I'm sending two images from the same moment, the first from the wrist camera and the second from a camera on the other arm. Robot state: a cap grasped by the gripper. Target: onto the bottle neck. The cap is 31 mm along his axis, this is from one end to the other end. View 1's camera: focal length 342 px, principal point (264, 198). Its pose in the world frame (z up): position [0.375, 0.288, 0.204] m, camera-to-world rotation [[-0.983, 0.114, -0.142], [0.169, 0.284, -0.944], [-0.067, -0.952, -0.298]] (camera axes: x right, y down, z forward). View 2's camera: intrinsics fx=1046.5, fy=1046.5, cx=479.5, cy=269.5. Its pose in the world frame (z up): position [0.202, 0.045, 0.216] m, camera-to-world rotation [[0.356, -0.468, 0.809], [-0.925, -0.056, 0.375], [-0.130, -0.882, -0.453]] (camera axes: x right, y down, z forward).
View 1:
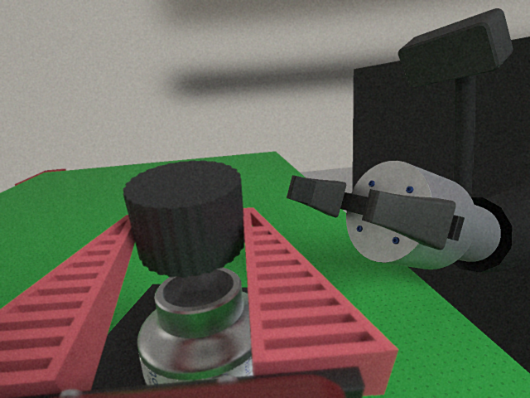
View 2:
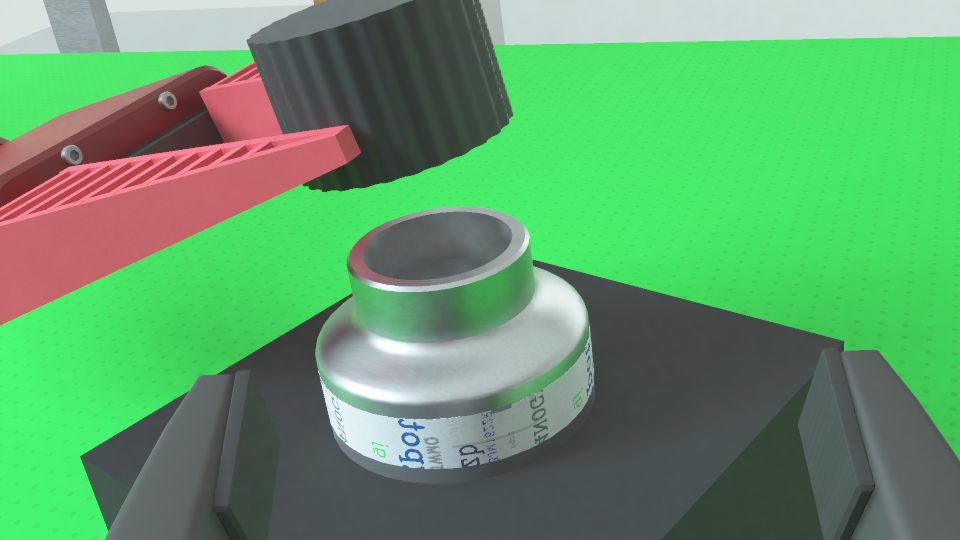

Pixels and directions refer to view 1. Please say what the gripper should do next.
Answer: Swing the cap's upper end 10° away from the viewer, pivoting on its lower end. Shift the cap 3.0 mm away from the viewer. Then slide it straight on.
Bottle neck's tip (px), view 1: (198, 286)
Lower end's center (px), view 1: (193, 243)
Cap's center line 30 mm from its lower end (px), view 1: (183, 182)
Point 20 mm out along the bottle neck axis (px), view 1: (193, 247)
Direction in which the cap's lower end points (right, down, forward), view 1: [0.04, 0.89, 0.46]
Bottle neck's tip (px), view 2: (437, 243)
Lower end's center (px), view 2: (406, 144)
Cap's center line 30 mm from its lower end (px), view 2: (359, 5)
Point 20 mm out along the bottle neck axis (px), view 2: (423, 159)
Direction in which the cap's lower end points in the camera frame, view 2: [0.29, 0.88, 0.38]
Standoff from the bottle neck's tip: 23.6 mm
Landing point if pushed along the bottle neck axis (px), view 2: (423, 244)
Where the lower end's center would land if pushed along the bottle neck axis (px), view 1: (199, 289)
